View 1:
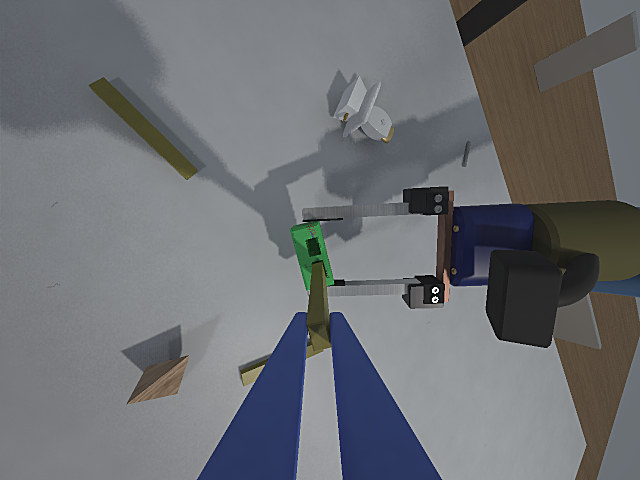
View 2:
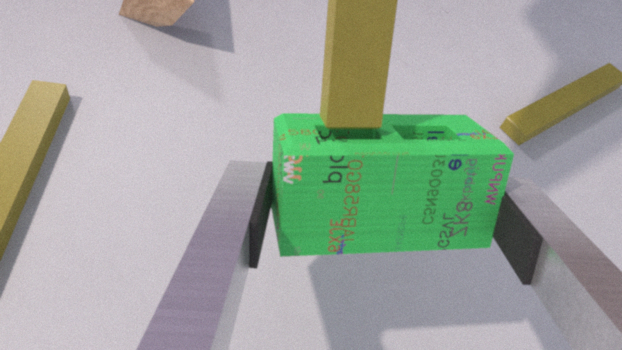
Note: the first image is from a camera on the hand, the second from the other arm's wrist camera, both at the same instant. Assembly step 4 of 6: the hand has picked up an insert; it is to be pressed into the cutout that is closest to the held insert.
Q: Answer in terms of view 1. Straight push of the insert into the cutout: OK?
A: Yes. It's lined up and straight, so slide it straight in.
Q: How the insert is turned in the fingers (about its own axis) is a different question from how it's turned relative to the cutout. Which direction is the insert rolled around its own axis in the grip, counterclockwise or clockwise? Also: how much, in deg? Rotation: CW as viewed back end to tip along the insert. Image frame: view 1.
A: 14° counterclockwise
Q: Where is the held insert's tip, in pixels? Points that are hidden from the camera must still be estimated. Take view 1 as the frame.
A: (319, 270)
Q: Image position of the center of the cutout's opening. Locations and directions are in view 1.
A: (319, 269)
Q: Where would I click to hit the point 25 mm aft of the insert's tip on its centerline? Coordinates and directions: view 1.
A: (319, 281)
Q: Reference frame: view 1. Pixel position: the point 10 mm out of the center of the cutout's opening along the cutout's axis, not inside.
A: (319, 273)
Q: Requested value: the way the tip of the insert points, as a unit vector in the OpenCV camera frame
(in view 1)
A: [0.00, -0.17, 0.99]
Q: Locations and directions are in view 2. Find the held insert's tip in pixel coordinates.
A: (349, 123)
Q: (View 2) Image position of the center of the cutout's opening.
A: (348, 131)
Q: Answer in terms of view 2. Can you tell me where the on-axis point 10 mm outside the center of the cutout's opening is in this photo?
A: (353, 88)
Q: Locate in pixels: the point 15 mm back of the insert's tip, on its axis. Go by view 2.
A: (356, 56)
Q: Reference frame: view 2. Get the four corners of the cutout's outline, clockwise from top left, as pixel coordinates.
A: (314, 124), (373, 124), (384, 139), (321, 139)
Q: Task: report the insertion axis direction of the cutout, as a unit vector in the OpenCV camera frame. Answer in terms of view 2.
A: [-0.06, 0.90, 0.43]
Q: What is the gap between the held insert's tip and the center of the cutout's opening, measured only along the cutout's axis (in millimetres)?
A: 2
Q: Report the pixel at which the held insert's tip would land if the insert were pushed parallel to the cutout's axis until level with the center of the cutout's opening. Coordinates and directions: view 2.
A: (348, 131)
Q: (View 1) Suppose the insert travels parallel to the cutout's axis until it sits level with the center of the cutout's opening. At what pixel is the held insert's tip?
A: (319, 269)
